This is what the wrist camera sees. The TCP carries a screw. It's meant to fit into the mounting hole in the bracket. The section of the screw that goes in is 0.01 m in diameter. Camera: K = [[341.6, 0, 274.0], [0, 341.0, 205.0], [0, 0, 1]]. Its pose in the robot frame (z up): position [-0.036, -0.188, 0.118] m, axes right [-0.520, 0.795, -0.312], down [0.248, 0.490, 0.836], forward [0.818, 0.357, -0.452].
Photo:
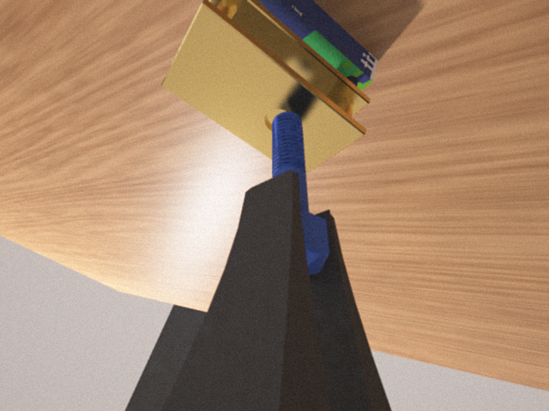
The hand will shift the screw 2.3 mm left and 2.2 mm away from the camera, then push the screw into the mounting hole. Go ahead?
Not yet. Tilt the screw's back end 13° left and 7° away from the camera, pivoting on its tip. Then make that move, and push it straight in.
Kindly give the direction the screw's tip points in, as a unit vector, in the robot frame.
[0.32, -0.16, -0.94]
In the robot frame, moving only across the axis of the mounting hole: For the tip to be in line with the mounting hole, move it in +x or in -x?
+x
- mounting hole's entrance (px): (280, 122)
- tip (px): (287, 123)
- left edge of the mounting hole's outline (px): (264, 116)
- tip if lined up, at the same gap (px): (279, 125)
